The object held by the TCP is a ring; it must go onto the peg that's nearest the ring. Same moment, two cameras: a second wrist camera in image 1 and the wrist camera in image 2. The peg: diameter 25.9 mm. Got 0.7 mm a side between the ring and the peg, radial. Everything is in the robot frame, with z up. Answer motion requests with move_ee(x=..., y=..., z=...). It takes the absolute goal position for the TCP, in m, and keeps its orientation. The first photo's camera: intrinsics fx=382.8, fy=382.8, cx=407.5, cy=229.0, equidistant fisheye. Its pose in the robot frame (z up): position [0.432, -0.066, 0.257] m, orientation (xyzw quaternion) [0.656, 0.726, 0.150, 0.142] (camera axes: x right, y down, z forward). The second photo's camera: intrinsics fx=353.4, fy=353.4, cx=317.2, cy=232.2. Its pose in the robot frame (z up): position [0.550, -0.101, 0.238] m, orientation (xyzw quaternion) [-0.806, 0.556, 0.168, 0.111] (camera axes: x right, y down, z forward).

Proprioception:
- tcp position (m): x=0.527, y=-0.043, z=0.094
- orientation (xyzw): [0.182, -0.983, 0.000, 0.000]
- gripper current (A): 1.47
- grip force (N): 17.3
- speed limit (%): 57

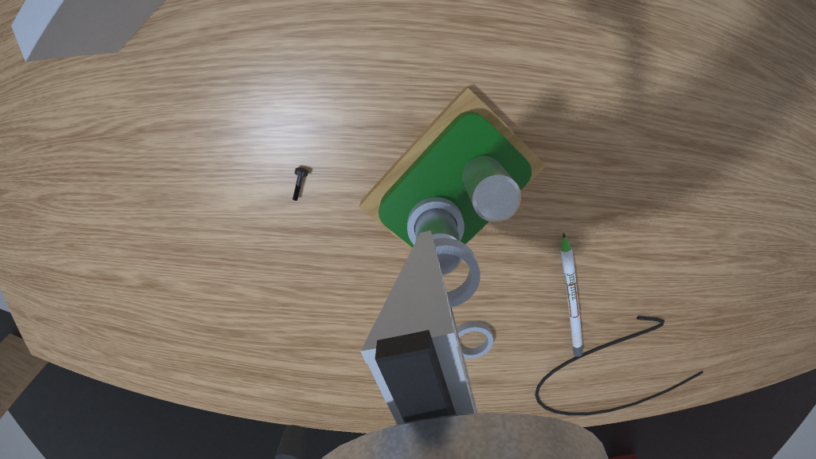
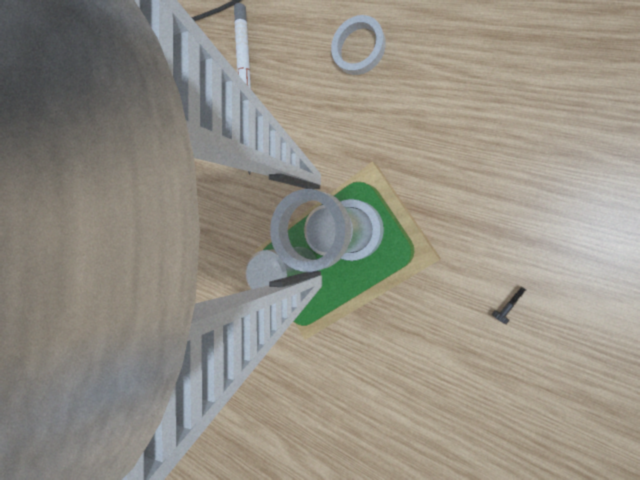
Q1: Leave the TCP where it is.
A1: move_ee(x=0.527, y=-0.043, z=0.094)
